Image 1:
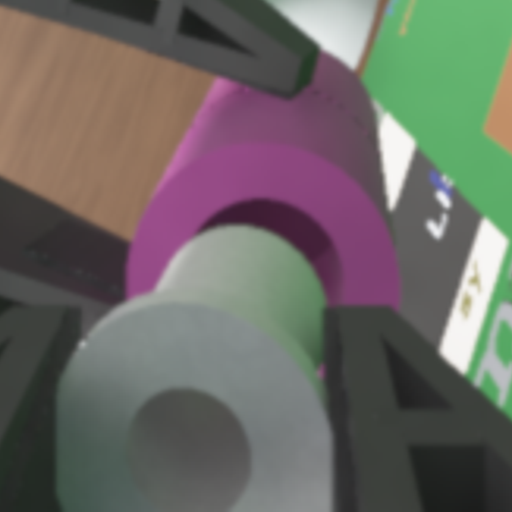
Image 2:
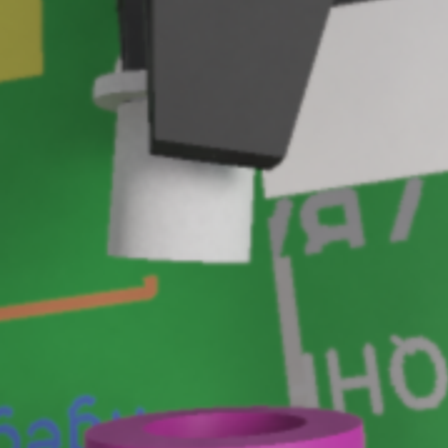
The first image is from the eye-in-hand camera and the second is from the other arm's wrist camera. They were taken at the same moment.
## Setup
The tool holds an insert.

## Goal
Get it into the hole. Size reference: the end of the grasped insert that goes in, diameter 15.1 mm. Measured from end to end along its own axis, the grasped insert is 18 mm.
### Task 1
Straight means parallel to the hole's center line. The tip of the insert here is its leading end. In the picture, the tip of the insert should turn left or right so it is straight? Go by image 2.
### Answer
right
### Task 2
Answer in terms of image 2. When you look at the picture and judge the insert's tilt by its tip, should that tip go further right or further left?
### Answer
The tip should go further right.
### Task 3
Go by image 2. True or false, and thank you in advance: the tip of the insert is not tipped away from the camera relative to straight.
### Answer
False
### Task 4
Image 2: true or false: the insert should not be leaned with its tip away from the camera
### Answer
true
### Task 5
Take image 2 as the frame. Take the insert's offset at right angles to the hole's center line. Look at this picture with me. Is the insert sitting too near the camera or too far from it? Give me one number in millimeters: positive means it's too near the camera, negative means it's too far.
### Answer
+1.1 mm
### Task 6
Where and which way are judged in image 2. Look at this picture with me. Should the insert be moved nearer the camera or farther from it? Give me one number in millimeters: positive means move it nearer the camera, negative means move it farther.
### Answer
-1.1 mm
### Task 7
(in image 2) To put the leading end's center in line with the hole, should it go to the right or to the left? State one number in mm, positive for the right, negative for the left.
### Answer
4.9
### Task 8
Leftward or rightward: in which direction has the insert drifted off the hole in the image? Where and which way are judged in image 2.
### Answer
Leftward
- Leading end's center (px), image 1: (242, 314)
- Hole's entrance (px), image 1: (262, 284)
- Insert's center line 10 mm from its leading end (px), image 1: (215, 382)
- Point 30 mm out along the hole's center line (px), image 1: (229, 466)
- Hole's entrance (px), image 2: (225, 423)
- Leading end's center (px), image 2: (178, 257)
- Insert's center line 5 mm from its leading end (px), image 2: (181, 211)
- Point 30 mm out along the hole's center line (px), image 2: (222, 145)
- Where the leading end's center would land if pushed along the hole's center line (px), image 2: (179, 427)
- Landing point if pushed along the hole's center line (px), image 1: (259, 234)
